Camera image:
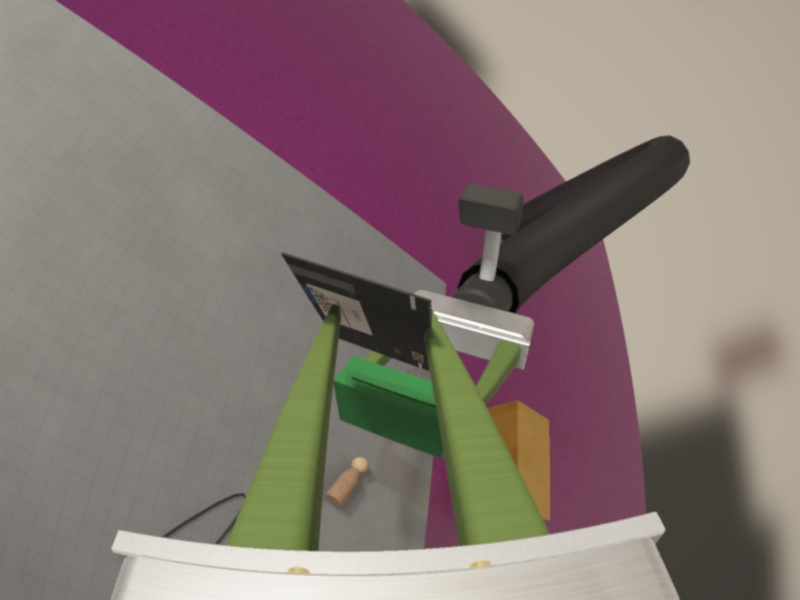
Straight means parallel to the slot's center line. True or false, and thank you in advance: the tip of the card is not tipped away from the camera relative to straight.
False
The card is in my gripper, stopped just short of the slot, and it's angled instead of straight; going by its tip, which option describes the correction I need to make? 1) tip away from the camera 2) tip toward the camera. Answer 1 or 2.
2
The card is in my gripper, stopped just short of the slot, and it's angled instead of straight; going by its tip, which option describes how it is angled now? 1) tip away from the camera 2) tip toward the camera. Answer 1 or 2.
1
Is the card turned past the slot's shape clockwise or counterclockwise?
counterclockwise
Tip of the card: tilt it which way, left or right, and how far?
5° to the left
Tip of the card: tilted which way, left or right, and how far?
5° to the right
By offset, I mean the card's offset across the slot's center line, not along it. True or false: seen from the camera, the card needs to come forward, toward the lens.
False
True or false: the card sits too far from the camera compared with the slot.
False
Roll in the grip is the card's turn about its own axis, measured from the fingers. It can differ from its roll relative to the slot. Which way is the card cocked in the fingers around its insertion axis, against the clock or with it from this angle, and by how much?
With the clock, 24°
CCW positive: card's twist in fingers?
-24°
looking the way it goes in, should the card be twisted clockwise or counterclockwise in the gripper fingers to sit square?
counterclockwise
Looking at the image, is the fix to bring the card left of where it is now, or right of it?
The fix is to bring it right.
